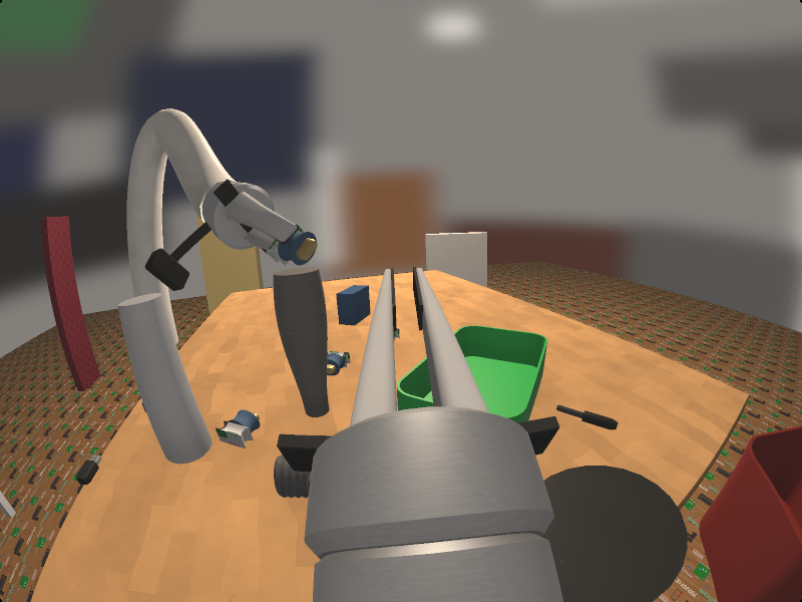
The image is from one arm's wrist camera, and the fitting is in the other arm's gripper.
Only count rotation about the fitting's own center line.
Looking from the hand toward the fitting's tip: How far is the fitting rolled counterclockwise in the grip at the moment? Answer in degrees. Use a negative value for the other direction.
-5
